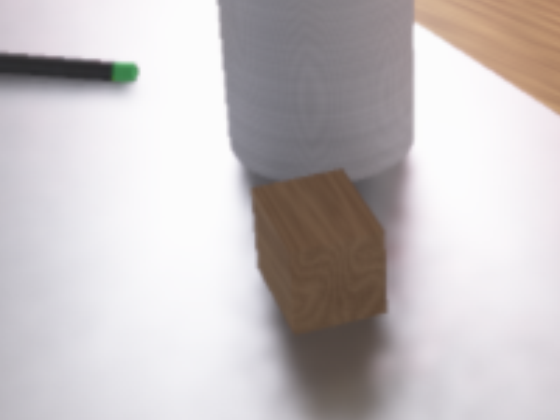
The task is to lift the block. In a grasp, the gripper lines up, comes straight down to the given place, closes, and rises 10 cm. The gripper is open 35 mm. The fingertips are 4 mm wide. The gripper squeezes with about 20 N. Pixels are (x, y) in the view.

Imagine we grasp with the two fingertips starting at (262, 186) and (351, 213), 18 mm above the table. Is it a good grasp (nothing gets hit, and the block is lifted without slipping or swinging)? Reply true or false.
false
